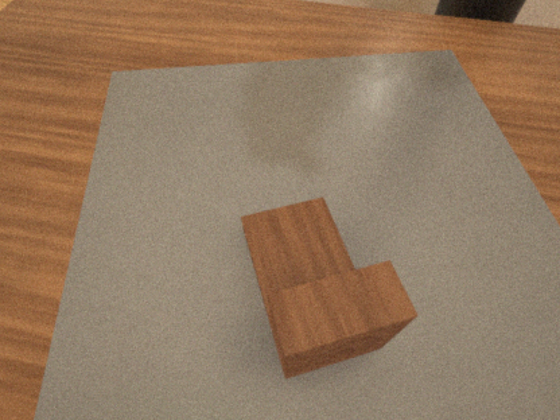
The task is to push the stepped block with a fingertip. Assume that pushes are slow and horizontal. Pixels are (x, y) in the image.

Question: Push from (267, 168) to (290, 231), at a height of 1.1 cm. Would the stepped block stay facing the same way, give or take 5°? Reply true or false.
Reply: true
